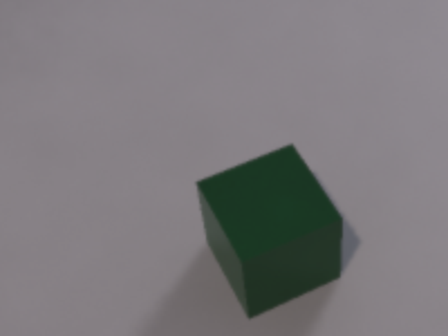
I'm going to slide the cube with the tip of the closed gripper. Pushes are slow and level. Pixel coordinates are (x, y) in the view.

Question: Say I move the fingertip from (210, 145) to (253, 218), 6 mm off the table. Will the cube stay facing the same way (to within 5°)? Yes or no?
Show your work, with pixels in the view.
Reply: In the view, it goes mostly down.
The center of mass is at (270, 231). Projected to the push's height, it's at (271, 245).
The push's line passes through the center of mass.
Pushing down, through the center of mass, slides it with almost no turn.
Answer: Yes
